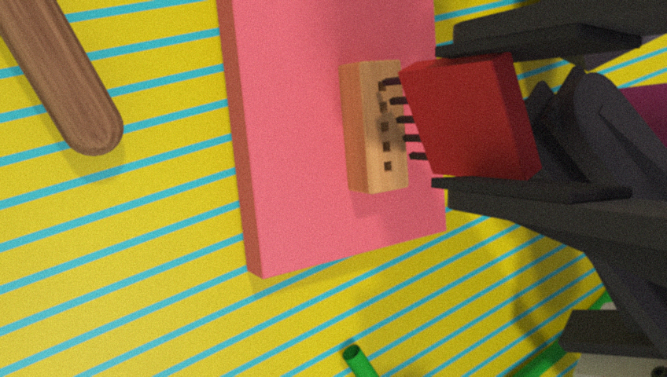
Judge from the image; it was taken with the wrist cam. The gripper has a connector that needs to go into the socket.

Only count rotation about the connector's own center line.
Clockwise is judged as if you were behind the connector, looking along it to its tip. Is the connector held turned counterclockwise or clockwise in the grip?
Counterclockwise
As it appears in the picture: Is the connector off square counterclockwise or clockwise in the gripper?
Counterclockwise
